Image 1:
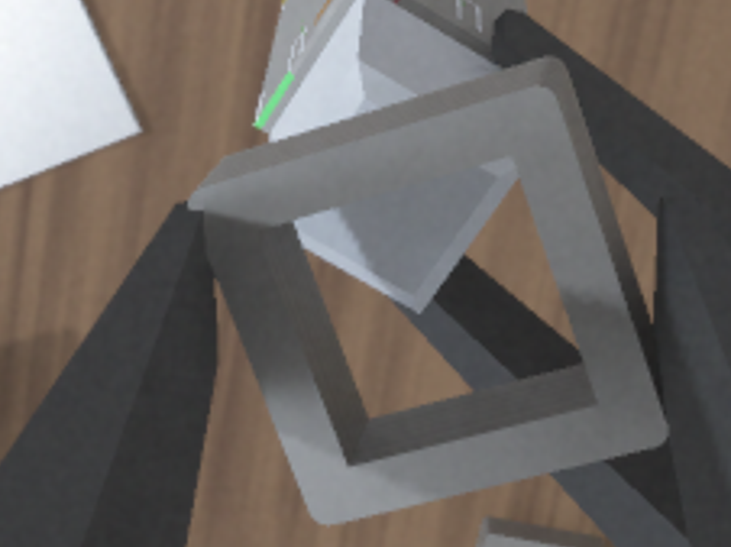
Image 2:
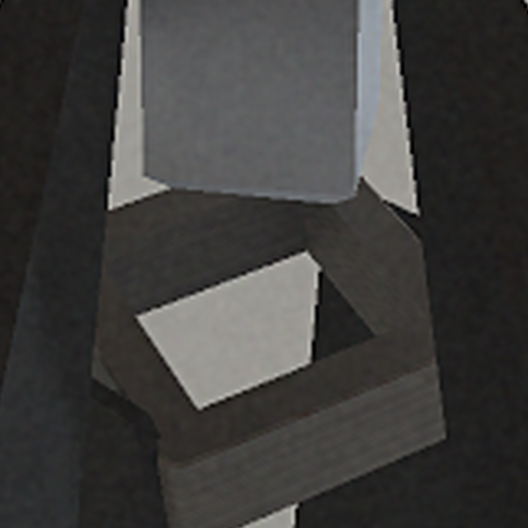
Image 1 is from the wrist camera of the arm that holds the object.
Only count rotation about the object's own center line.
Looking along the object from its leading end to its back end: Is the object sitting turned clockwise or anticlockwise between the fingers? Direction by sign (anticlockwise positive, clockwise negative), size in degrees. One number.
-19
